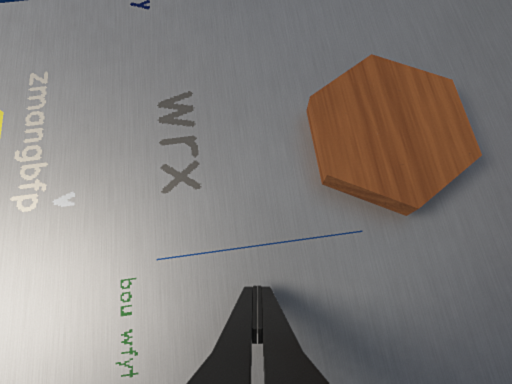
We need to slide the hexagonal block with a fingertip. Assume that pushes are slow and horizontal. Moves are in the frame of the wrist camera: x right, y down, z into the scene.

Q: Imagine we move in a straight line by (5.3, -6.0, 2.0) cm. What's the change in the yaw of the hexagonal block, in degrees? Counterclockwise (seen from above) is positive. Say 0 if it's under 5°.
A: 0
